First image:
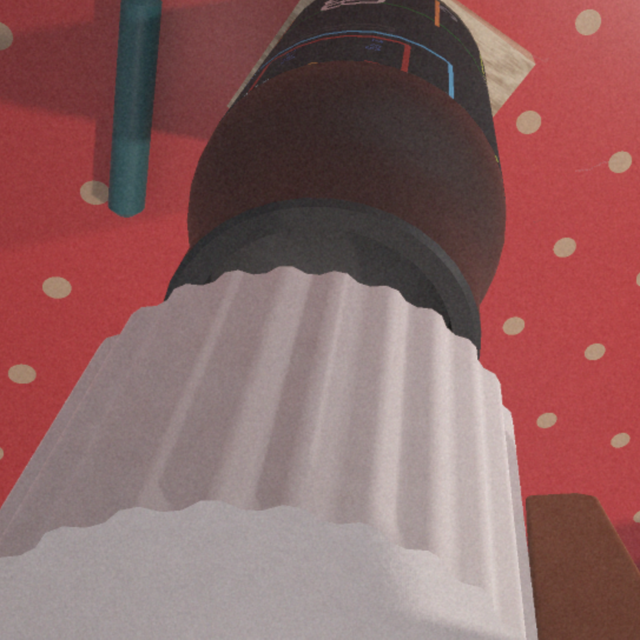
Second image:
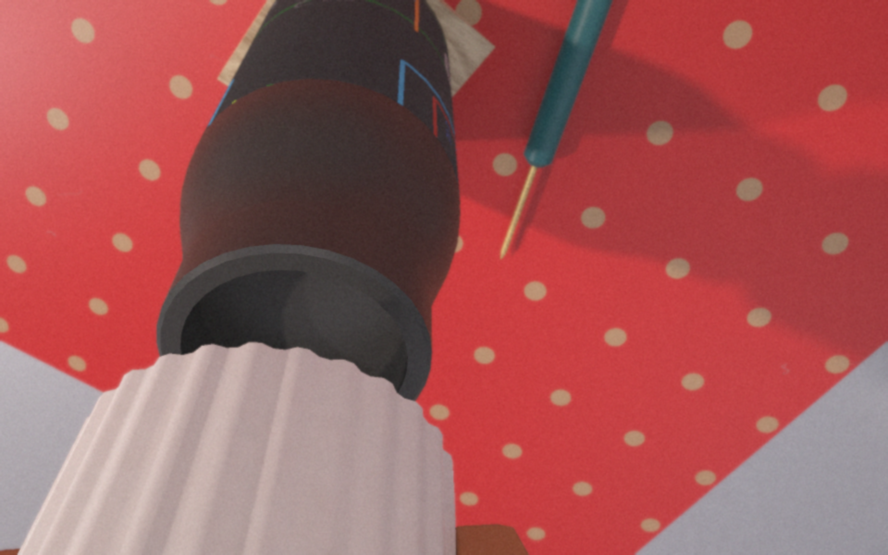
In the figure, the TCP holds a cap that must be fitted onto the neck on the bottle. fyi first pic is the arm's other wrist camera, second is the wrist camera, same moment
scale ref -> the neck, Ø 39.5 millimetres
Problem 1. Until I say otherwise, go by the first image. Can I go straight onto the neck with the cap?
Yes. It's lined up and straight, so slide it straight on.
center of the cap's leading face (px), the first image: x=297, y=456
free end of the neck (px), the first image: x=322, y=345
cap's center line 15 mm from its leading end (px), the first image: x=272, y=576
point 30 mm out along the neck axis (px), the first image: x=281, y=526
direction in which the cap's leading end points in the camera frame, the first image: [-0.07, -0.41, 0.91]
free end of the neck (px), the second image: x=295, y=359
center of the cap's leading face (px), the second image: x=271, y=481
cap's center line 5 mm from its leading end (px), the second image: x=263, y=516
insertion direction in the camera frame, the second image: [-0.01, -0.60, 0.80]
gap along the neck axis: 20.8 mm
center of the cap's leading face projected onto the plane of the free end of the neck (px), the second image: x=295, y=361
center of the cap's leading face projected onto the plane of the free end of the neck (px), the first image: x=323, y=343
